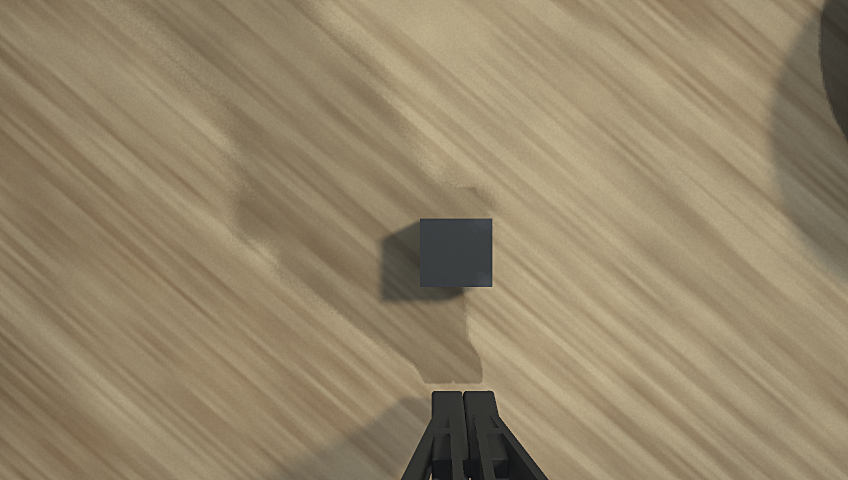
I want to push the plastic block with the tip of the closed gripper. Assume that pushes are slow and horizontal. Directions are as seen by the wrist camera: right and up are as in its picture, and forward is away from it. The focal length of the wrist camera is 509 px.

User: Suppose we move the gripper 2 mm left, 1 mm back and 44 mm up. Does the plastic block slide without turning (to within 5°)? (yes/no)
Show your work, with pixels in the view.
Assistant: The push goes from (462, 401) to (457, 276).
In the view, it goes mostly up.
The center of mass is at (455, 251).
The push's line passes through the center of mass.
Pushing up, through the center of mass, slides it with almost no turn.
Answer: yes

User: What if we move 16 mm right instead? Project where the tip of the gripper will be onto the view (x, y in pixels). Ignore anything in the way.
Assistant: (507, 401)

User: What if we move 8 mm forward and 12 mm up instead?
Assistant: (461, 362)
